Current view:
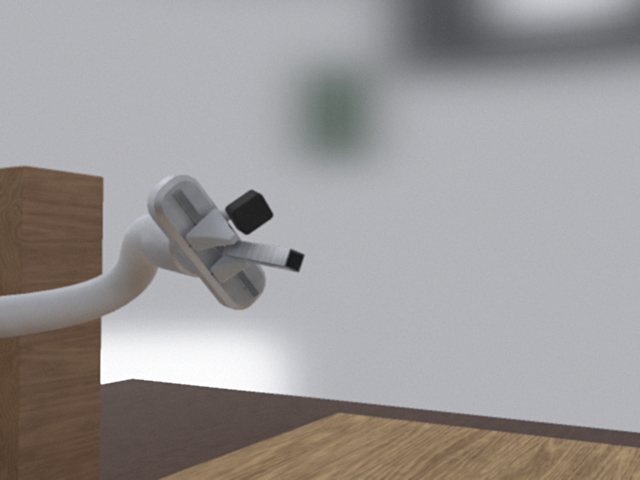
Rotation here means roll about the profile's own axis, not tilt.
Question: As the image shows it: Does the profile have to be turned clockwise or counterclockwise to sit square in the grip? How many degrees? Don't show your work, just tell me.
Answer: clockwise, 29 degrees
